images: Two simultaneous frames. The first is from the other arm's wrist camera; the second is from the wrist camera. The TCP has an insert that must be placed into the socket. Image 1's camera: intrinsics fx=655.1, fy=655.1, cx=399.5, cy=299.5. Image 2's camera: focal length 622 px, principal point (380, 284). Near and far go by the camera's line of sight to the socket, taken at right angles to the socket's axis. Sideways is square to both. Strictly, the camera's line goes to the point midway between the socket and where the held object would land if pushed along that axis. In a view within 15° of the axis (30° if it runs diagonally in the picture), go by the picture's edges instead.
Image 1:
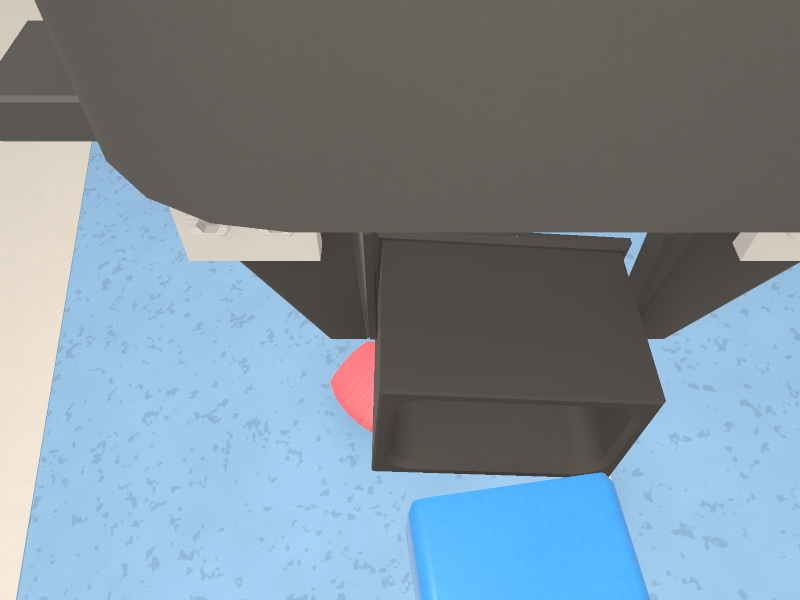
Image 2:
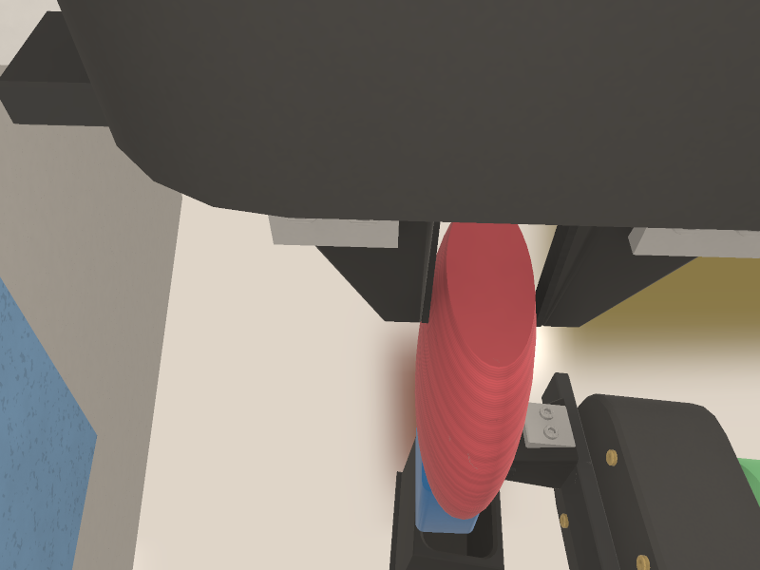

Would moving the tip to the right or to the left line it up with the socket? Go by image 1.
right

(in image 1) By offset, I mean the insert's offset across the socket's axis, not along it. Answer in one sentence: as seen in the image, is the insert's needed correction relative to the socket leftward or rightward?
Its needed correction is rightward.
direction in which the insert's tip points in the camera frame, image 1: [-0.15, -0.85, 0.50]
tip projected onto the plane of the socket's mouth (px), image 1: (499, 459)
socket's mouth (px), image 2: (458, 492)
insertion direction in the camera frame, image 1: [0.00, -0.77, 0.64]
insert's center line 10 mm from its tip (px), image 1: (518, 565)

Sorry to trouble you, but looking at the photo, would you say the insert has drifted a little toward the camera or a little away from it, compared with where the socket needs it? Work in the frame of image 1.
away

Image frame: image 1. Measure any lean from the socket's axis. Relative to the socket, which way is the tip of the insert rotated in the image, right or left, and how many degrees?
Left, 7 degrees

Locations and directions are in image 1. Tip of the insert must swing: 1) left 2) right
2
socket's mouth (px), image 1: (506, 440)
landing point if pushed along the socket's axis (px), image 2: (437, 489)

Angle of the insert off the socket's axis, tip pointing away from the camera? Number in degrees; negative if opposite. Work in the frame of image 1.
-10

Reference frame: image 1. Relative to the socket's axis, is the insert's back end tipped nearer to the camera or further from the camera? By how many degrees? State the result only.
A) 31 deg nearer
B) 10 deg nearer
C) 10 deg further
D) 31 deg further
C
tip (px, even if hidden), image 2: (443, 478)
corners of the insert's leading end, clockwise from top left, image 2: (416, 429), (466, 431), (471, 532), (416, 530)

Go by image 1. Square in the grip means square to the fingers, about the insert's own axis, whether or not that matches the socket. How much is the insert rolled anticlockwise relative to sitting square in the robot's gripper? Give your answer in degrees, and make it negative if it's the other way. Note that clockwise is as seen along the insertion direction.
0
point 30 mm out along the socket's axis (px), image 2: (487, 436)
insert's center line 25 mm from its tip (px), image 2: (451, 441)
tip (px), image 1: (503, 498)
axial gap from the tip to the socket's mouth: 7 mm
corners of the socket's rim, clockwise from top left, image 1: (397, 402), (641, 412), (598, 472), (388, 465)

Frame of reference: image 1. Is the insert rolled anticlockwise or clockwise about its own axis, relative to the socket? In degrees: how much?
4 deg anticlockwise
